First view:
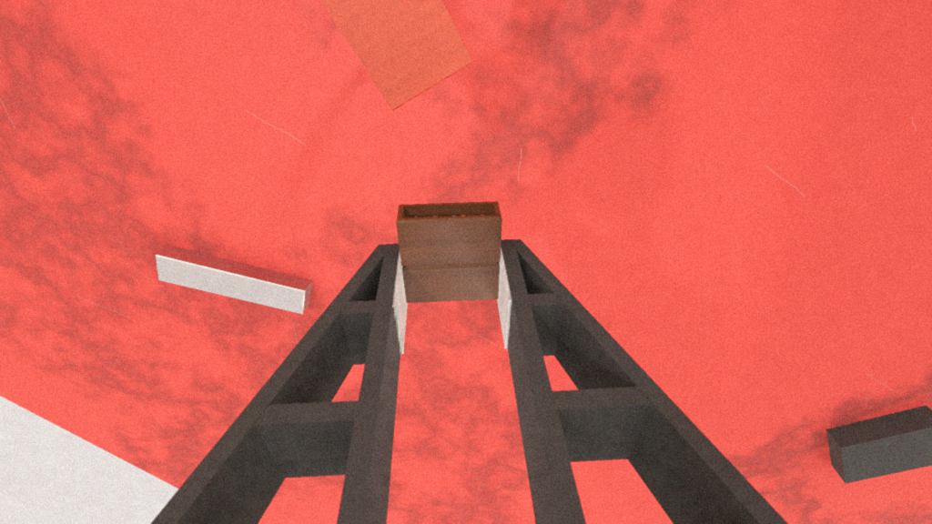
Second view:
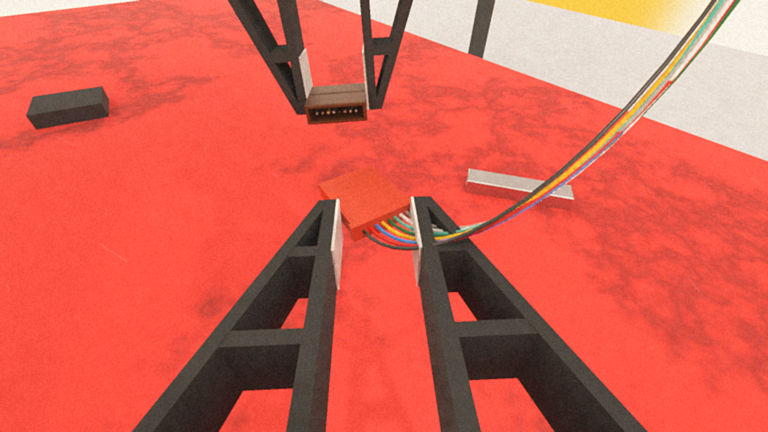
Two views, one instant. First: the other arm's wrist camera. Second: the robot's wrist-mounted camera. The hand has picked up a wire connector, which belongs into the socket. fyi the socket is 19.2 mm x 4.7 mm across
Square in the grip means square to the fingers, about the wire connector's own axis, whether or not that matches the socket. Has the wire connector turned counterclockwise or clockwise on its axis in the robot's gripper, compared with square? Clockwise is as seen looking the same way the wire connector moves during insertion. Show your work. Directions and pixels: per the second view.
Across its leading end, its midline runs from (319, 189) to (370, 170)
Square in the fingers, that would run from (318, 187) to (370, 171)
So it's rolled about 4° counterclockwise
=> counterclockwise
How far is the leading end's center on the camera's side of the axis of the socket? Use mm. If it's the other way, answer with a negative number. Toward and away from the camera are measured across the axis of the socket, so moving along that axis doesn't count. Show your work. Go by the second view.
The second view: leading end at (345, 179), socket at (336, 113)
The first view: leading end at (431, 85), socket at (448, 210)
Let g be the gap along the axis, d the offset away from the second view's camera, and s the offset to the right in the second view
s ≈ 6.2 mm
In the second view it looks 19.9 mm out along the axis: 0.36 g + 0.93 d - 0.06 s = 19.9
In the first view it looks 25.7 mm out along the axis: 0.86 g + 0.5 d + 0.13 s = 25.7
Solving: g = 21.0 mm, d = 13.7 mm
=> -13.7
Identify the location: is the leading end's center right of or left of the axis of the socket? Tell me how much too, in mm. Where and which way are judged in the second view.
right, 6.2 mm
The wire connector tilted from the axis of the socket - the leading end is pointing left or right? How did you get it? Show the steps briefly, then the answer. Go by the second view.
Leading end at (345, 179)
20 mm back along its center line: (375, 210)
If it were straight, that would be at (342, 215)
The difference has a component of 32.0 px right
At about 3.46 px/mm, that's 32.0 / 3.46 = 9.2 mm
Its tail end leans asin(9.2 / 20) = 27° that way, so its leading end points left
=> left
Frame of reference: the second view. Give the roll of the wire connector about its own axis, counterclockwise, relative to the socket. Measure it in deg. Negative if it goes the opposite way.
2
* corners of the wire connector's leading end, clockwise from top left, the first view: (393, 105), (471, 58), (473, 62), (392, 111)
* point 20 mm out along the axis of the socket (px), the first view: (445, 114)
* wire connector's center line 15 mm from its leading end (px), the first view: (390, 11)
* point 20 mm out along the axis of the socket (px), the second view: (331, 137)
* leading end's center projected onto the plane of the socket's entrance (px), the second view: (348, 151)
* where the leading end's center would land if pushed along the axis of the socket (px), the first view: (437, 178)
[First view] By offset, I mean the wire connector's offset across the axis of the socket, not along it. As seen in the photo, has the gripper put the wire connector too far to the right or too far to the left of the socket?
It has put it too far to the left.
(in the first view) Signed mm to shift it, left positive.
-2.3 mm
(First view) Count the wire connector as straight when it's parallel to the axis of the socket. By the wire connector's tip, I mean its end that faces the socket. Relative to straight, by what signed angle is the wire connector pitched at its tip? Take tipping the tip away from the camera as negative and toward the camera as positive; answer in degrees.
+3°
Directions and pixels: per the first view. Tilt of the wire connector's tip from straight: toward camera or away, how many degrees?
Toward, 3°
